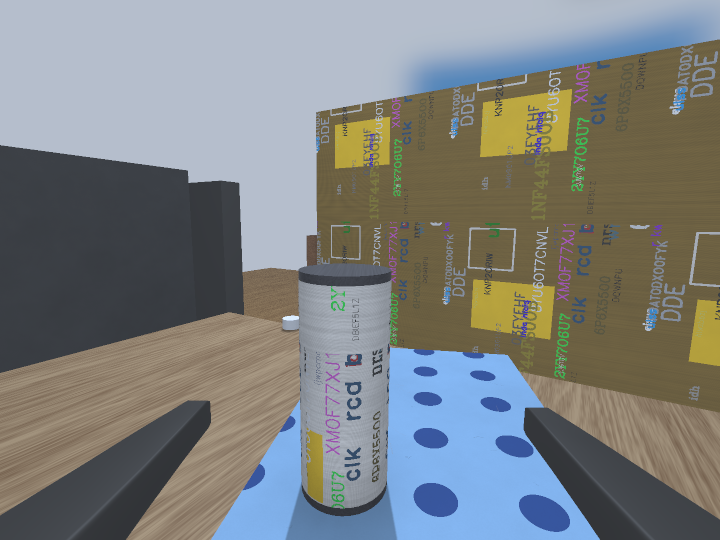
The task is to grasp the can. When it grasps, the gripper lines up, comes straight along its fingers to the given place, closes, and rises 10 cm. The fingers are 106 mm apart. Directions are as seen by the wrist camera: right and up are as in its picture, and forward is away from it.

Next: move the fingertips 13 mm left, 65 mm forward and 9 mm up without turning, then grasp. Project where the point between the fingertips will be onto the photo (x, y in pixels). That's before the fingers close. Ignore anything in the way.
(339, 347)

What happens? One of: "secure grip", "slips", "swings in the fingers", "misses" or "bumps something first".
slips

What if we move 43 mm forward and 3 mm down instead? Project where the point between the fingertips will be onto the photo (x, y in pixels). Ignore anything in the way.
(364, 383)

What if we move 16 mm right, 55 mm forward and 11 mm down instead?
(395, 391)

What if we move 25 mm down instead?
(365, 487)

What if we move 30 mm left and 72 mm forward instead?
(307, 360)
